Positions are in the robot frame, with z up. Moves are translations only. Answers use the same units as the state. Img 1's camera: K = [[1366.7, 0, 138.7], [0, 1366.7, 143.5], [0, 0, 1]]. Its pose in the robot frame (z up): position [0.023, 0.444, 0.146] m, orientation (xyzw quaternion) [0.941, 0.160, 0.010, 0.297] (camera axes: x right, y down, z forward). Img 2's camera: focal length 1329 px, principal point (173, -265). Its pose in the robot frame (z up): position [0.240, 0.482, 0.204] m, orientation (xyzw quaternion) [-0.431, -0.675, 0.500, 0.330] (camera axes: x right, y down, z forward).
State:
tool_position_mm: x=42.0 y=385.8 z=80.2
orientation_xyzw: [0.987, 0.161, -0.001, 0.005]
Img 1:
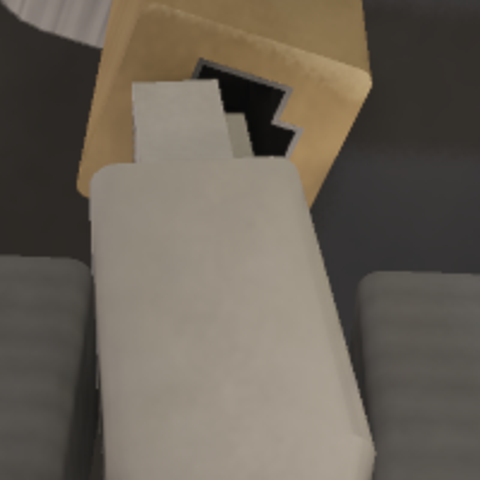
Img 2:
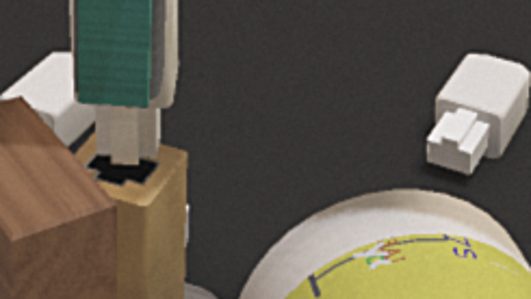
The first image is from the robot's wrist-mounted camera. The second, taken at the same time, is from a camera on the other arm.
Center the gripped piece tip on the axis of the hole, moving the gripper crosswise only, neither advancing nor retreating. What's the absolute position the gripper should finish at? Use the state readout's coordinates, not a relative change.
x=45.7 y=386.1 z=80.2
